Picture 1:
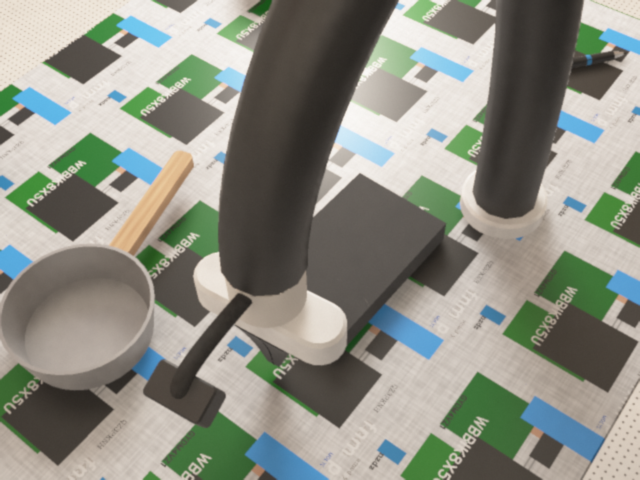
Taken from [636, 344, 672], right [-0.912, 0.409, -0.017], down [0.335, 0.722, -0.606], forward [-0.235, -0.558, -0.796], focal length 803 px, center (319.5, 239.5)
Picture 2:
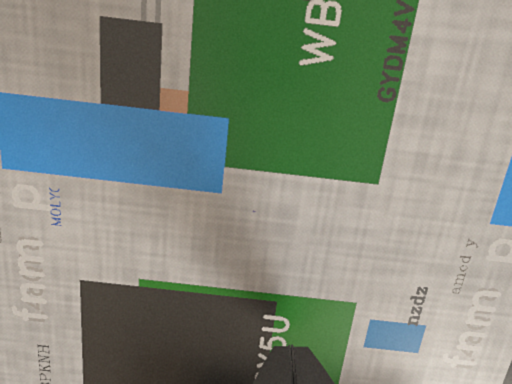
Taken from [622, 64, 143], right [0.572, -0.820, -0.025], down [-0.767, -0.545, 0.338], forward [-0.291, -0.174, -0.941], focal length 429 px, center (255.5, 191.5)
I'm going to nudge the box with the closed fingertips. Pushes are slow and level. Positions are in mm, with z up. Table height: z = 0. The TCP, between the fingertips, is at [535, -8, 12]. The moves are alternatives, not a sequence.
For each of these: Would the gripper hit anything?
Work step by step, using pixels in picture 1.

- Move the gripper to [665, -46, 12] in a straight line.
Path of the gripper's tip: [276, 360] to [129, 379]
Height above the table: 12 mm to 12 mm
After 117 mm, a finger hits the pan at [134, 342].
Answer: Yes

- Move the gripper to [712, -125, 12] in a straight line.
Path of the gripper's tip: [276, 360] to [59, 330]
Height above the table: 12 mm to 12 mm
After 100 mm, a finger hits the pan at [144, 326].
Answer: Yes
